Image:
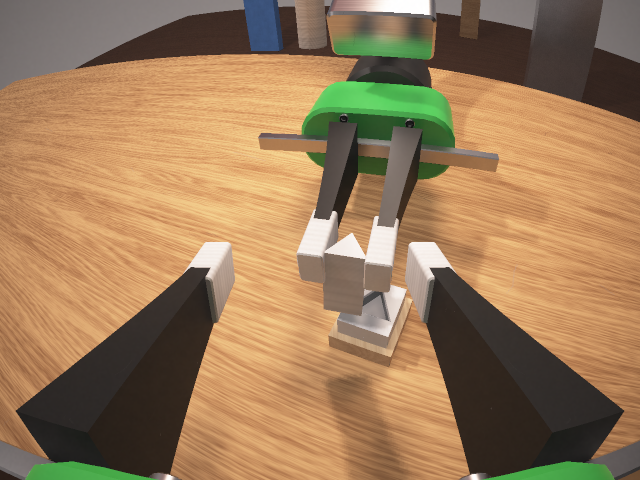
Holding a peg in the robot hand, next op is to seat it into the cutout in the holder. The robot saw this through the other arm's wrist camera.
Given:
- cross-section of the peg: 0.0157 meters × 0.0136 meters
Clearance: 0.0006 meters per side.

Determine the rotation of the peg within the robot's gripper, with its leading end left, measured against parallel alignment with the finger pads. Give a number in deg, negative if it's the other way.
2
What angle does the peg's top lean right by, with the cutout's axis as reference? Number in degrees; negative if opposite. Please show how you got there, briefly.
Leading end at x=344, y=304
30 mm back along its center line: x=347, y=248
If it were straight, that would be at x=342, y=255
The difference has a component of 4.3 px right
At about 2.84 px/mm, that's 4.3 / 2.84 = 1.5 mm
Its top leans asin(1.5 / 30) = 3° that way, so its leading end points left
Answer: 3
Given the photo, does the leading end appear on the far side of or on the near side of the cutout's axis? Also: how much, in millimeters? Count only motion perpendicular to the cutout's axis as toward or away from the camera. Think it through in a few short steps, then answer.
Leading end at x=344, y=304, cutout at x=373, y=304
Gap along the axis ≈ 3.8 mm
Pushed straight in, it lands at x=344, y=309
Its miss has a component of 5.8 px to the near side
Scale that way ≈ 1.96 px/mm
Offset = 5.8 / 1.96 = 3.0 mm
Answer: Near side, 3.0 mm
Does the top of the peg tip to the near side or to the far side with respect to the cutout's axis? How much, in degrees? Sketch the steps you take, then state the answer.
If it were straight, the peg would be seen about 35° from end-on
It's seen about 41° from end-on
Its top leans 41 - 35 = 6° to the far side, so its leading end points to the near side
Answer: Far side, 6°
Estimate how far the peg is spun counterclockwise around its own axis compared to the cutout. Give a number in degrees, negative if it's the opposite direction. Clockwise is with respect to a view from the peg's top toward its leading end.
11
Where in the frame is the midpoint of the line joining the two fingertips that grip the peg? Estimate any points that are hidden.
x=343, y=274
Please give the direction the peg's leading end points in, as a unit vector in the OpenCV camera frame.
[0.01, 0.78, 0.62]
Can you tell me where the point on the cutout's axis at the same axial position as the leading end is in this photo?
x=373, y=299
